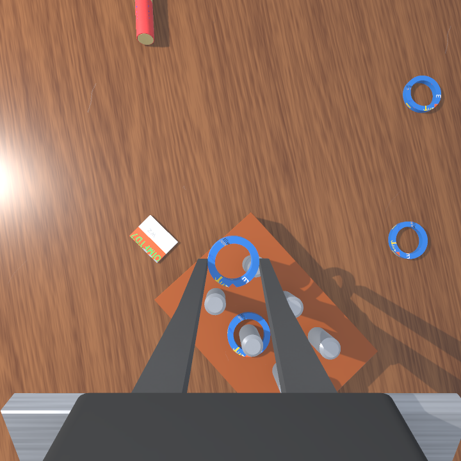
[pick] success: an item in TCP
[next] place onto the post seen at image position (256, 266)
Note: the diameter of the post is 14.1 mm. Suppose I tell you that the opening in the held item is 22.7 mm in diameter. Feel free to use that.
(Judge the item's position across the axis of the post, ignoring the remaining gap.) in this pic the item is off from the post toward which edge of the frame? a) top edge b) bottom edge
a

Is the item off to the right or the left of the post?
It's off to the left.
